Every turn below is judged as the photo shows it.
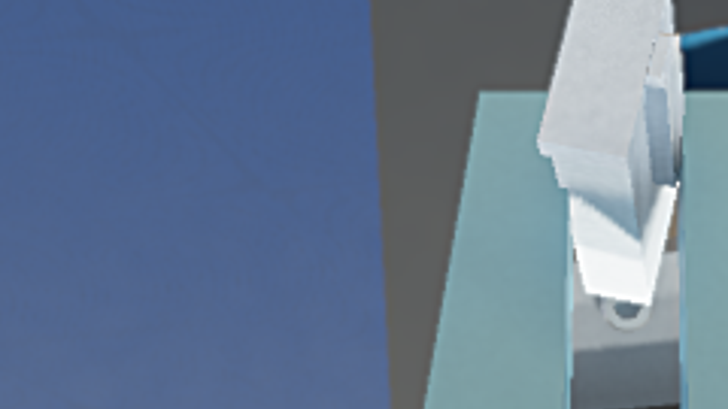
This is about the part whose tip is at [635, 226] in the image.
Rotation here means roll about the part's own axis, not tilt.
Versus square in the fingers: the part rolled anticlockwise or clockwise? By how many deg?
Clockwise, 13°

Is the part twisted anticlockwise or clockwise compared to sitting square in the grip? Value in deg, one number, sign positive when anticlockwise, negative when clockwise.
-13
